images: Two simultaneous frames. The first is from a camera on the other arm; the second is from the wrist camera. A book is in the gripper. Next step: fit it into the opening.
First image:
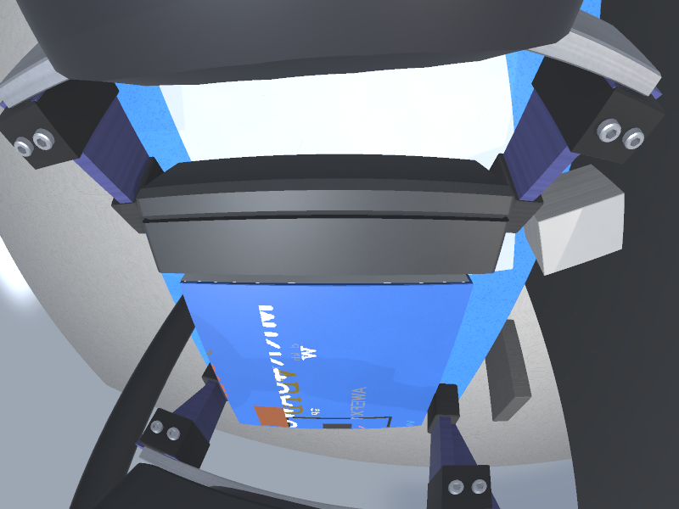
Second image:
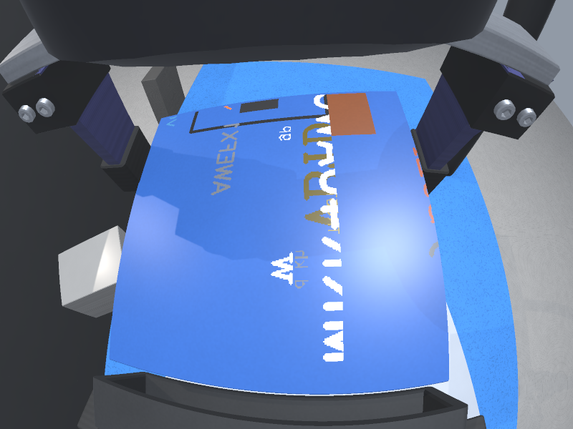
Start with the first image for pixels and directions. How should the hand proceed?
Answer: It's lined up and straight, so slide it straight in.

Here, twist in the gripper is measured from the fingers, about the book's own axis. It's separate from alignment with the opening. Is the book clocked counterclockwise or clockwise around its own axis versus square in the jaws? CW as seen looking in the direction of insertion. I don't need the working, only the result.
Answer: Clockwise

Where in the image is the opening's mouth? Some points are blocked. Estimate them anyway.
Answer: (323, 248)

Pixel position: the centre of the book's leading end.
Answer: (324, 267)

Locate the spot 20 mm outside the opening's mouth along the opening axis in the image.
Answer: (325, 302)

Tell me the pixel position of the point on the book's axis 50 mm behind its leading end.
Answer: (328, 371)

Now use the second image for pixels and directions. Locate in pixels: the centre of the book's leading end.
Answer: (263, 383)

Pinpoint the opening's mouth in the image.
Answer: (263, 405)

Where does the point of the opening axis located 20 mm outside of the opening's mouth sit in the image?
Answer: (265, 330)

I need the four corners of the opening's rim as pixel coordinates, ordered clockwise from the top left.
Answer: (107, 379), (145, 374), (423, 390), (450, 405)

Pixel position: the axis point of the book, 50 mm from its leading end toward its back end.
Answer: (269, 200)

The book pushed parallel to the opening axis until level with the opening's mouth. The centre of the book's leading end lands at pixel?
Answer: (263, 405)

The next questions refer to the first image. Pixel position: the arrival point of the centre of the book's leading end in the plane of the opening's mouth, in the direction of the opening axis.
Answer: (323, 249)
